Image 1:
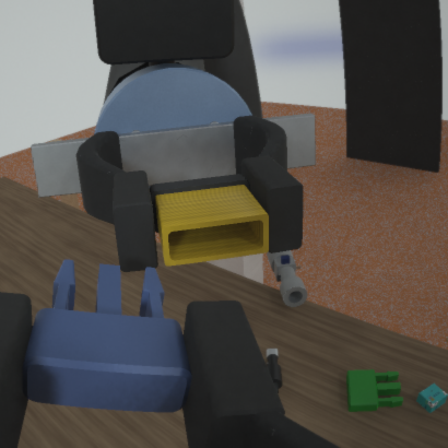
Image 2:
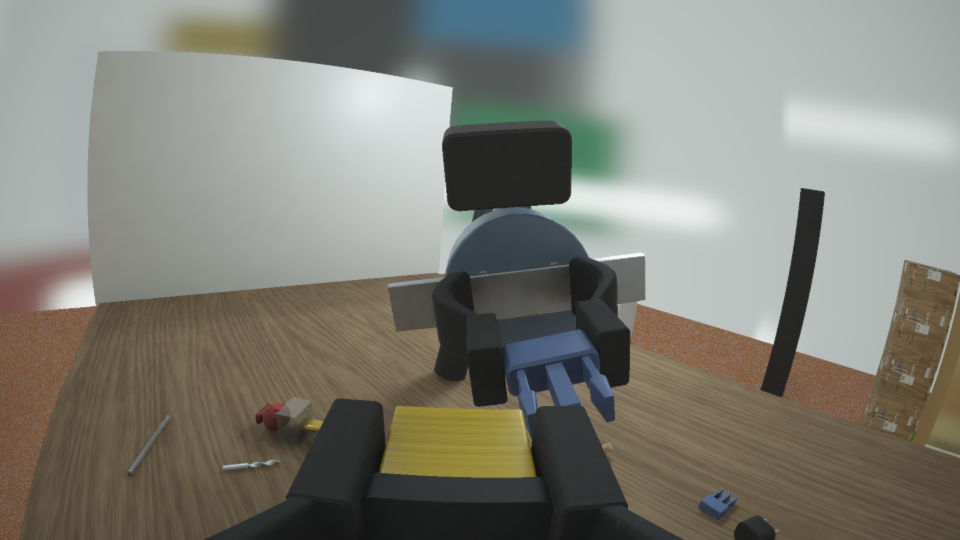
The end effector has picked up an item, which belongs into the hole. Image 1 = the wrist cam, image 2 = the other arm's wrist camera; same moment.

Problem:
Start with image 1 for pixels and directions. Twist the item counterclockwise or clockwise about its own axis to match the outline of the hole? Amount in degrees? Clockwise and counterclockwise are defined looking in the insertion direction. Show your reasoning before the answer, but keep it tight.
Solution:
Across its tip, its midline runs from [62, 273] to [153, 282]
Matched to the hole, that would run from [63, 282] to [153, 273]
So it's rolled about 13° clockwise
Answer: 13 degrees counterclockwise
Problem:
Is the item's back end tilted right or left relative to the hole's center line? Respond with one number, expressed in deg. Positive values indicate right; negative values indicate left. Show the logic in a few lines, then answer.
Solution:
Tip at [108, 278]
30 mm back along its center line: [106, 354]
If it were straight, that would be at [104, 355]
The difference has a component of 2.4 px right
At about 5.28 px/mm, that's 2.4 / 5.28 = 0.5 mm
Its back end leans asin(0.5 / 30) = 1° that way, so its tip points left
Answer: 1
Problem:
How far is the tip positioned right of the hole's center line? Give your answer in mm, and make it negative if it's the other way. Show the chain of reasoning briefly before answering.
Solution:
Tip at [108, 278], hole at [217, 240]
Gap along the axis ≈ 8.5 mm
Pushed straight in, it lands at [109, 262]
Its miss has a component of 110.5 px left
Scale that way ≈ 3.89 px/mm
Offset = 110.5 / 3.89 = 28.4 mm
Answer: -28.4
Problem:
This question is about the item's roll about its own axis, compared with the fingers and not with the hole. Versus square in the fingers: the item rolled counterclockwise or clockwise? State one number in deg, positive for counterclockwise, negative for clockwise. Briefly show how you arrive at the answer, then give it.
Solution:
Across its tip, its midline runs from [62, 273] to [153, 282]
Square in the fingers, that would run from [62, 276] to [153, 279]
So it's rolled about 4° clockwise
Answer: -4
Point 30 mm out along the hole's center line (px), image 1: [244, 302]
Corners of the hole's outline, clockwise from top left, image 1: [167, 232], [263, 219], [263, 248], [170, 261]
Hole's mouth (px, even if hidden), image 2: [458, 429]
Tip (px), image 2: [572, 418]
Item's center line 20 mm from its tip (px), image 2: [556, 380]
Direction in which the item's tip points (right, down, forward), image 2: [0.04, 0.25, -0.97]
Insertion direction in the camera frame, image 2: [0.03, 0.24, -0.97]
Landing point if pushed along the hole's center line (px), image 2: [580, 437]
